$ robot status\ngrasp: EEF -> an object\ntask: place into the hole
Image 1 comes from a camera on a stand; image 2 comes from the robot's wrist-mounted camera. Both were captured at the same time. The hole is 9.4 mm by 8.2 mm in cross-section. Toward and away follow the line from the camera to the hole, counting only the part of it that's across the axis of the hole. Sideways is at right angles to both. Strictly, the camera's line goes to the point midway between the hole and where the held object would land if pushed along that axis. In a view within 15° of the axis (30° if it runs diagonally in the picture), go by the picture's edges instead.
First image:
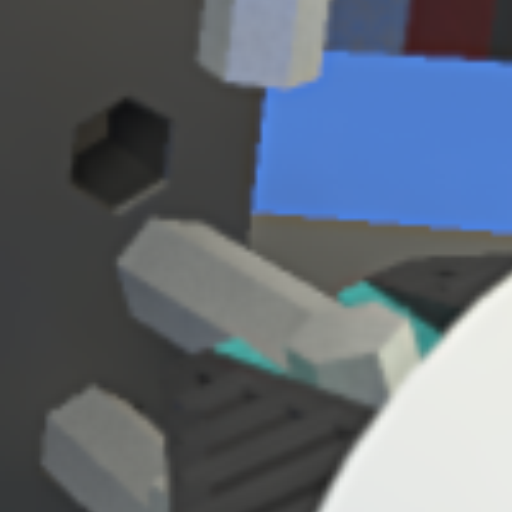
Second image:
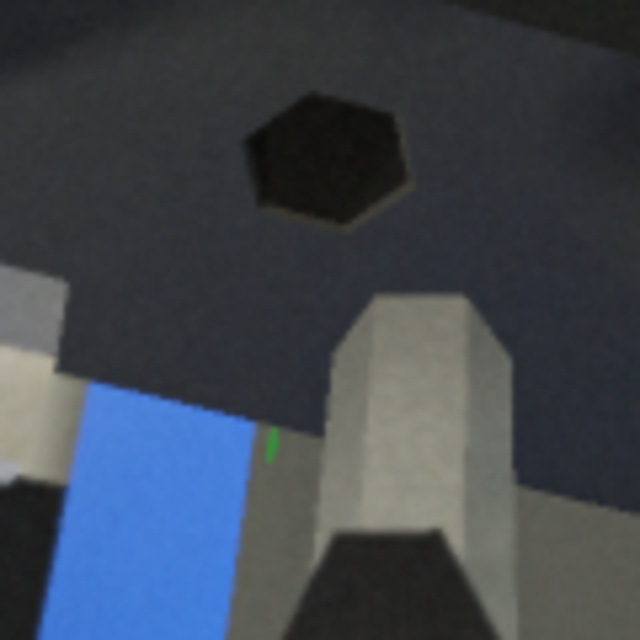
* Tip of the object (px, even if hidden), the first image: (163, 267)
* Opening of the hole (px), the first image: (122, 155)
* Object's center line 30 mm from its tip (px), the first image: (359, 387)
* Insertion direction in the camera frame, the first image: [-0.27, -0.25, 0.93]
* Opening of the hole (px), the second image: (329, 164)
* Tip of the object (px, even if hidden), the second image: (422, 348)
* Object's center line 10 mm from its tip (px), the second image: (416, 510)
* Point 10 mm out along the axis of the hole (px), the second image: (331, 298)
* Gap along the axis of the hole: 10.6 mm
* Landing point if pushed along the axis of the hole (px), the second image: (411, 203)
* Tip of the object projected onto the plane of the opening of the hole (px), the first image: (103, 218)
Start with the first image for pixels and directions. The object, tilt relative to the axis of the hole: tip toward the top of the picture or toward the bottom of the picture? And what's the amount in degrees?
Down, 4 degrees
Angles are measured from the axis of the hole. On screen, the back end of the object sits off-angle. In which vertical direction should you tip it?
Down
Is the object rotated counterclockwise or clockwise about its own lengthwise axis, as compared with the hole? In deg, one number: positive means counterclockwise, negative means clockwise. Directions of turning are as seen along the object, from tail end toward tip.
21
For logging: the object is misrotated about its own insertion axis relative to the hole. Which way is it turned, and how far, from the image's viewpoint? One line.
counterclockwise 21 degrees
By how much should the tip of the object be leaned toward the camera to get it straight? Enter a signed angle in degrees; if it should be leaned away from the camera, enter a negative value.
3°
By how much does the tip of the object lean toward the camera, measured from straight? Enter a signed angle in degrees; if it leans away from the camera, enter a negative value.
-3°
